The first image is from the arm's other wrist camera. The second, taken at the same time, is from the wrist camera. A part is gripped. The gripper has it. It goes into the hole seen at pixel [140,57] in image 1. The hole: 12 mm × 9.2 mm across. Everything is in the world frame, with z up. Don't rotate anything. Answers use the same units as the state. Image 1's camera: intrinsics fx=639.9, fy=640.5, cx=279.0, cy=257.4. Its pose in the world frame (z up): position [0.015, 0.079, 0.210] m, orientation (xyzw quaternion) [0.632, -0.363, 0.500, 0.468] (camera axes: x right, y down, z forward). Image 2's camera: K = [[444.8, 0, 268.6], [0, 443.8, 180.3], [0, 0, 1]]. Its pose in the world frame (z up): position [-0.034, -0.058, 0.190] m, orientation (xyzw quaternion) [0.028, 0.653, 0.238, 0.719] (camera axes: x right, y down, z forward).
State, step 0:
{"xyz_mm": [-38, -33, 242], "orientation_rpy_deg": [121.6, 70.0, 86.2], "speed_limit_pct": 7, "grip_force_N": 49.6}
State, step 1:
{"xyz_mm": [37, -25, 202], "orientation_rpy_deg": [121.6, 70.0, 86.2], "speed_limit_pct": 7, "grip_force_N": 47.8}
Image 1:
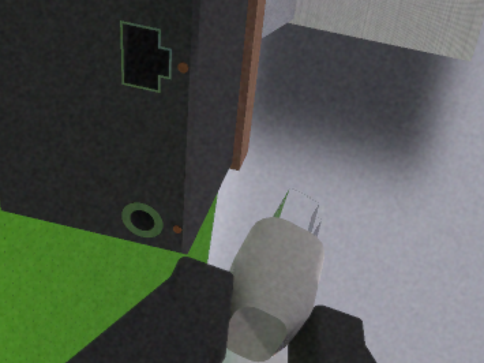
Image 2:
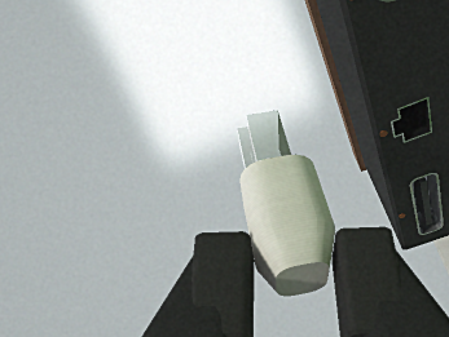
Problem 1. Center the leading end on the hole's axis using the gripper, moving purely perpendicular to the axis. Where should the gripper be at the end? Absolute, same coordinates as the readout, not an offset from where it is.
[49, -6, 167]

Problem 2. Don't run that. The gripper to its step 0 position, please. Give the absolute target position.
[-38, -33, 242]
